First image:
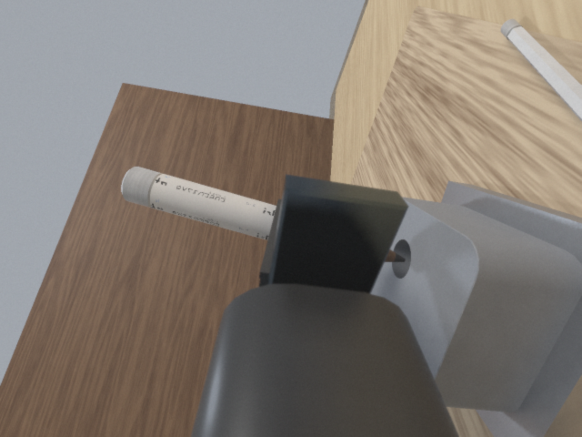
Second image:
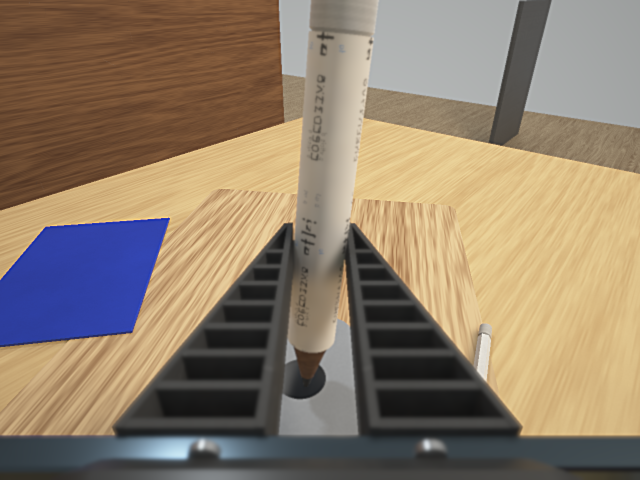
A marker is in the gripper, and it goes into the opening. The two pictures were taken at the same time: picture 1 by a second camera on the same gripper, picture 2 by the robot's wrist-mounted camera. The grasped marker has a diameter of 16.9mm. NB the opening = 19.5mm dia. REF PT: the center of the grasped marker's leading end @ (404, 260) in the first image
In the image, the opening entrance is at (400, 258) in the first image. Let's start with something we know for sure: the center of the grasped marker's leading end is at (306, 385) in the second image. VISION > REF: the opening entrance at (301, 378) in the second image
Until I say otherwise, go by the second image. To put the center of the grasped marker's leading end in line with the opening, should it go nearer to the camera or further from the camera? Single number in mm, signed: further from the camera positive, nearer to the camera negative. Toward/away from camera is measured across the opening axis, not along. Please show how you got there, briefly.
The second image: leading end at (306, 385), opening at (301, 378)
The first image: leading end at (404, 260), opening at (400, 258)
Let g be the gap along the axis, d the offset away from the second image's camera, and s the offset to the right in the second image
s ≈ 1.8 mm
In the second image it looks -2.8 mm out along the axis: 0.64 g + 0.77 d - 0.01 s = -2.8
In the first image it looks -1.7 mm out along the axis: 0.89 g + 0.38 d - 0.24 s = -1.7
Solving: g = 0.2 mm, d = -3.8 mm
=> +3.8

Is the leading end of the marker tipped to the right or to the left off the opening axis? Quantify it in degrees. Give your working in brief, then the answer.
Leading end at (306, 385)
50 mm back along its center line: (317, 271)
If it were straight, that would be at (303, 280)
The difference has a component of 15.1 px to the right
At about 3.07 px/mm, that's 15.1 / 3.07 = 4.9 mm
Its back end leans asin(4.9 / 50) = 6° that way, so its leading end points to the left
=> left, 6°

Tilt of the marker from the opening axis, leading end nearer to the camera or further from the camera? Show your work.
If it were straight, the marker would be seen about 39° from end-on
It's seen about 45° from end-on
Its back end leans 45 - 39 = 6° further from the camera, so its leading end points nearer to the camera
=> nearer

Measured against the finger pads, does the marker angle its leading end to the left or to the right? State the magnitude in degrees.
left, 5°

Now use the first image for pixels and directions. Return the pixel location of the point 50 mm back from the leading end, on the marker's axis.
(305, 232)

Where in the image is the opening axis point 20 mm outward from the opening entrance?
(362, 253)

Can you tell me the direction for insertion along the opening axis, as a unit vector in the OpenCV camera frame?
[0.99, 0.14, 0.08]

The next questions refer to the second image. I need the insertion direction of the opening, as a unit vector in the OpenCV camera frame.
[0.00, 0.86, 0.52]

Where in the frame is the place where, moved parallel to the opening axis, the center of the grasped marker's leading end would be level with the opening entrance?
(306, 386)

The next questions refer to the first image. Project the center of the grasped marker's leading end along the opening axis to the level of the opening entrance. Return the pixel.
(404, 260)
